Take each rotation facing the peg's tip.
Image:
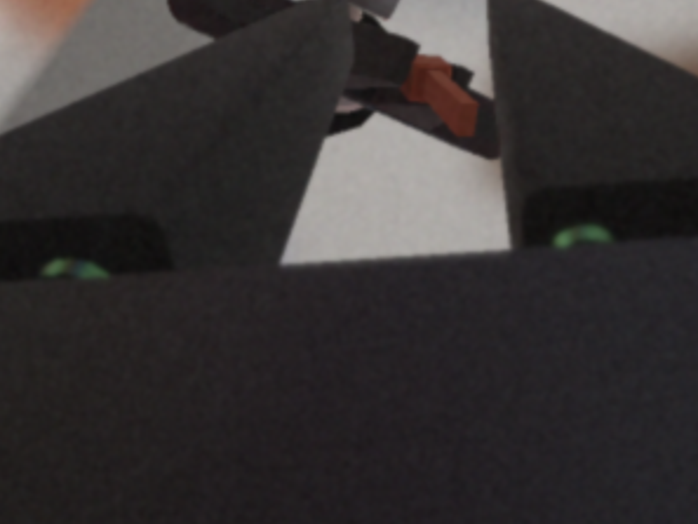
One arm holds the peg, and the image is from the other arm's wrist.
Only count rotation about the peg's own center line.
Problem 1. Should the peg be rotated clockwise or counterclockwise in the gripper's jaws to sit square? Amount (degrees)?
clockwise, 22 degrees
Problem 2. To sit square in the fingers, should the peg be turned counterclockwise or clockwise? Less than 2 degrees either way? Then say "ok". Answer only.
clockwise
